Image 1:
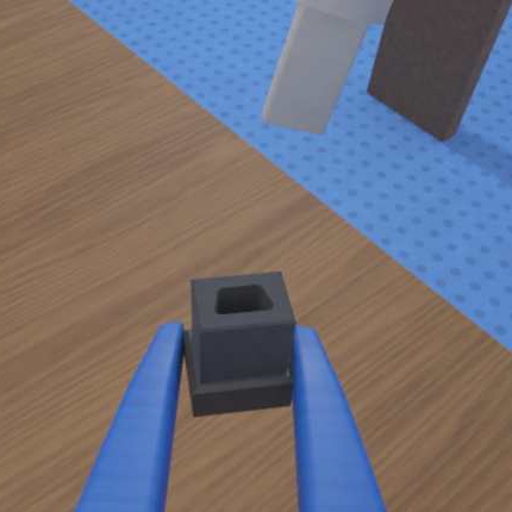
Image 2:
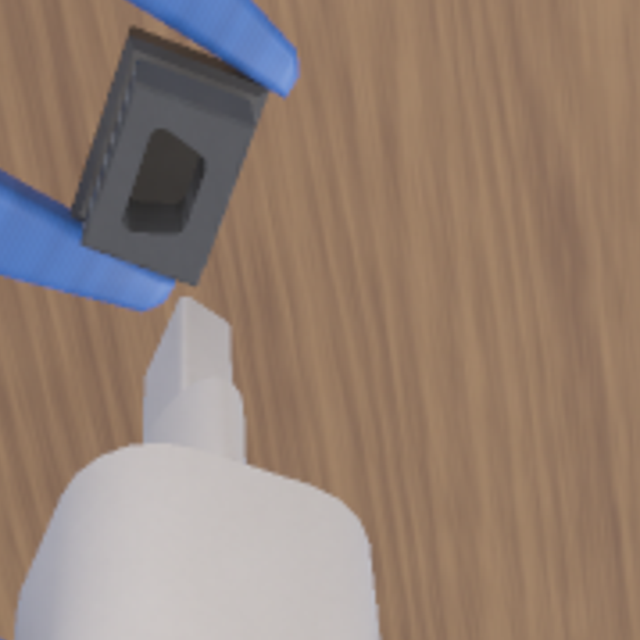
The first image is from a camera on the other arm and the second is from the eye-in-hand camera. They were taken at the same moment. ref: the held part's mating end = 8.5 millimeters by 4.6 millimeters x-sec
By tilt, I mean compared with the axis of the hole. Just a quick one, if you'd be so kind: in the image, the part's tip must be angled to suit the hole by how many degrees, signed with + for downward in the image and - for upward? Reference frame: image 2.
+17°
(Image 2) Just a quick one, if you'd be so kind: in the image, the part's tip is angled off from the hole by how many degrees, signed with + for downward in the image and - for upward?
-17°
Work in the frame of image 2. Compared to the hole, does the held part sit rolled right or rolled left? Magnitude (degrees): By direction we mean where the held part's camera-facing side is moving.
1° right
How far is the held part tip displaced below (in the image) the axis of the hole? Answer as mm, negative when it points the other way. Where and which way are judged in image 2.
6.3
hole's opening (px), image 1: [242, 299]
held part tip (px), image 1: [289, 121]
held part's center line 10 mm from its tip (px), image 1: [320, 38]
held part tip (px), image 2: [189, 345]
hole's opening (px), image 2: [166, 187]
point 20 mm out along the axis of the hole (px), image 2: [163, 239]
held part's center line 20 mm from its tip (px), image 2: [190, 505]
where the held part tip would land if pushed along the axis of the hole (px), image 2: [188, 257]
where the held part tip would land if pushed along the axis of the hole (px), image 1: [269, 277]
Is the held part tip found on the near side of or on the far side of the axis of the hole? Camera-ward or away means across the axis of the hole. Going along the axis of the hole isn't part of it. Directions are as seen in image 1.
far side
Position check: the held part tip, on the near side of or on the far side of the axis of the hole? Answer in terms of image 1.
far side
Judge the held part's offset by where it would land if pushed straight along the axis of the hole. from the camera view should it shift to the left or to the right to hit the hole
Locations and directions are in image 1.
to the left
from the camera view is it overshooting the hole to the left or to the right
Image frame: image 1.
to the right
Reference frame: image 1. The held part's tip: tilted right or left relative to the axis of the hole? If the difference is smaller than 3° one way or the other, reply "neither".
left
